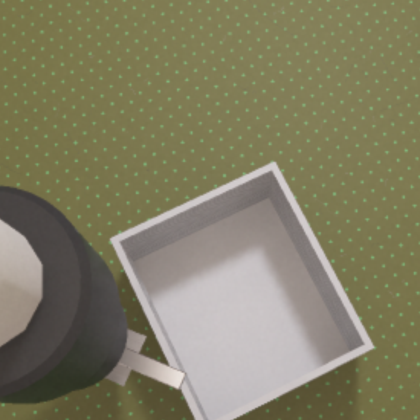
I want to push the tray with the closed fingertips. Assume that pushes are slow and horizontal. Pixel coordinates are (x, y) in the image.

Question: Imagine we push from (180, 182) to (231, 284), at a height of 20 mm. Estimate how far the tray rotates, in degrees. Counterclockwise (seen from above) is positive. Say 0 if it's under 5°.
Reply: 0
